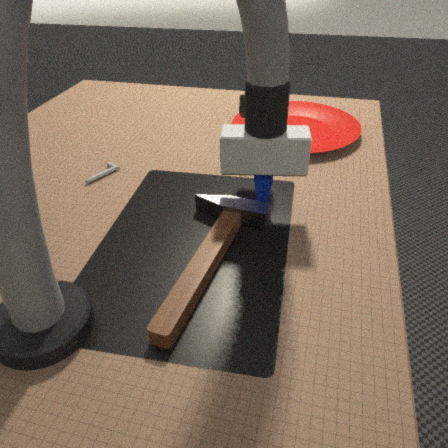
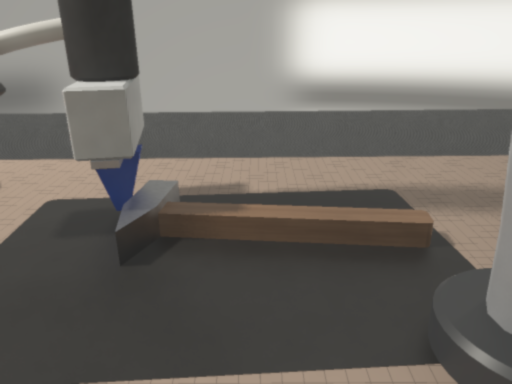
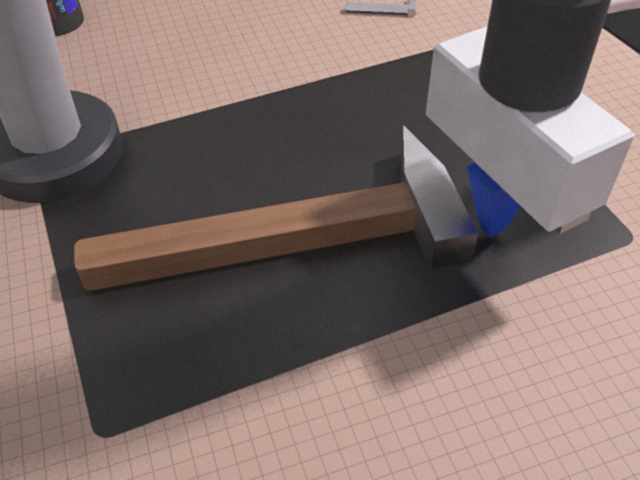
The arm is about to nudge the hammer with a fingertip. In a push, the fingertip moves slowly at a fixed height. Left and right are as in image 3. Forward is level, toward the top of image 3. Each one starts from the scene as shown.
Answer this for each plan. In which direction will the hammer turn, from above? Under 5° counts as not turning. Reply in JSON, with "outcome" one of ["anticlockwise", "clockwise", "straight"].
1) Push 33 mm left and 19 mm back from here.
{"outcome": "clockwise"}
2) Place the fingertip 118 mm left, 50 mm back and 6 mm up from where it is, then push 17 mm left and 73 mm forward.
{"outcome": "clockwise"}
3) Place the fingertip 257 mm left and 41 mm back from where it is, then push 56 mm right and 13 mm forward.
{"outcome": "straight"}
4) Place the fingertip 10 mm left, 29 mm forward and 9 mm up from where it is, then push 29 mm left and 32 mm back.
{"outcome": "clockwise"}
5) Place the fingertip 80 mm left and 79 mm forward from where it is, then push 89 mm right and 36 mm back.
{"outcome": "clockwise"}
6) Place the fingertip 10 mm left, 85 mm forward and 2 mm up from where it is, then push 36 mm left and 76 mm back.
{"outcome": "straight"}
